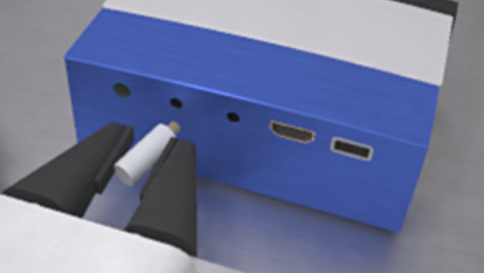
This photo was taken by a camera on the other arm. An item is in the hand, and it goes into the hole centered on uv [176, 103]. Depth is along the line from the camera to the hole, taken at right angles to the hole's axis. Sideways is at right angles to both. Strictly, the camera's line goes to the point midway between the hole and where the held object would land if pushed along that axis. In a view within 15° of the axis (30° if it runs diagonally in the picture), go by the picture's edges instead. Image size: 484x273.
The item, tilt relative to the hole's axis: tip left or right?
Right
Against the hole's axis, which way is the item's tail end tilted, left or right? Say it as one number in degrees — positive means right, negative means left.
-16
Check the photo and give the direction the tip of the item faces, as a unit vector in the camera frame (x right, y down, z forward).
[0.65, -0.66, 0.38]
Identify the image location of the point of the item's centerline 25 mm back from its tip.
(128, 170)
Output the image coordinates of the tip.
(176, 126)
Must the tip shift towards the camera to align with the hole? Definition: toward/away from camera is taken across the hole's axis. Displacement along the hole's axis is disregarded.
Yes
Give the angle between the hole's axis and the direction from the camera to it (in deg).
46°
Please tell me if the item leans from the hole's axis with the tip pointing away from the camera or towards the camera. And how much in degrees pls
Towards, 13°
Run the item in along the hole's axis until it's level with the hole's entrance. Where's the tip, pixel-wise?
(179, 120)
